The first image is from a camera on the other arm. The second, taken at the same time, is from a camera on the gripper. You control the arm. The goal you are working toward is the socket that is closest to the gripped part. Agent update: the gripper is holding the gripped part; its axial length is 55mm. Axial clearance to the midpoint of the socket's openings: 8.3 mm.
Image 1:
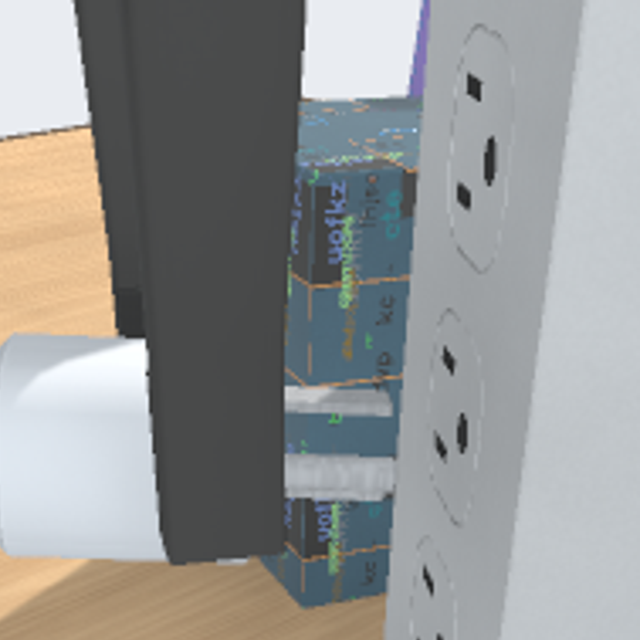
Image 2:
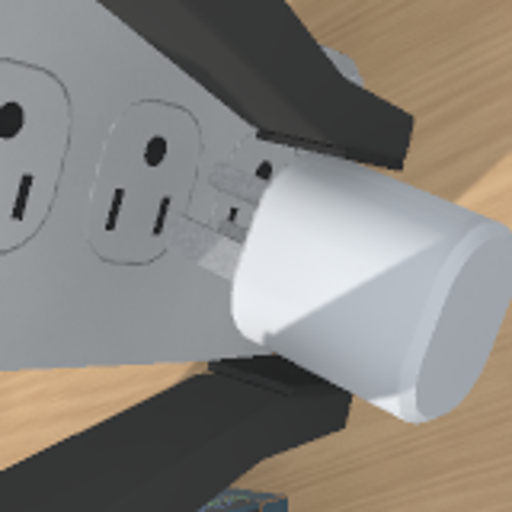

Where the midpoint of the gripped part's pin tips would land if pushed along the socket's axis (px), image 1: [447, 457]
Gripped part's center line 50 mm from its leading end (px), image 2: [441, 315]
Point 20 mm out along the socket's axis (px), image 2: [239, 217]
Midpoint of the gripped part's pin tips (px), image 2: [204, 204]
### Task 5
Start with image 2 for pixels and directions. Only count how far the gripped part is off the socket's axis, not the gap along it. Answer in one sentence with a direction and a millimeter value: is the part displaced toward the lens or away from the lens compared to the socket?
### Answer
It is displaced 6.2 mm away from the lens.
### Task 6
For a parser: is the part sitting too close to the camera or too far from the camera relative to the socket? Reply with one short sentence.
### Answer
It is too far from the camera.
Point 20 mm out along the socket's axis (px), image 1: [311, 421]
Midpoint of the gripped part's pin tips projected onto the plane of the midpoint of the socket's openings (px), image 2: [167, 191]
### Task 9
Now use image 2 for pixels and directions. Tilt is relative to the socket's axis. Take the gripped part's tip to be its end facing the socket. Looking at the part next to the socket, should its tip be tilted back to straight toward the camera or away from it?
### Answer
Its tip should be tilted back toward the camera.
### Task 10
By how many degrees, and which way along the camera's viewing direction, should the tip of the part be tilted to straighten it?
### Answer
2° toward the camera
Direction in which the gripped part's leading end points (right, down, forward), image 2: [-0.81, -0.38, 0.45]
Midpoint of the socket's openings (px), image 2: [146, 184]
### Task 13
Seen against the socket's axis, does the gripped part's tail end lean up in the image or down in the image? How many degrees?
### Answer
Down, 4°
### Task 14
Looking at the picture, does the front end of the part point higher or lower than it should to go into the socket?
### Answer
higher
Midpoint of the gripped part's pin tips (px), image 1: [390, 459]
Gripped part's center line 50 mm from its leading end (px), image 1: [35, 445]
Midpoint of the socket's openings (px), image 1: [452, 417]
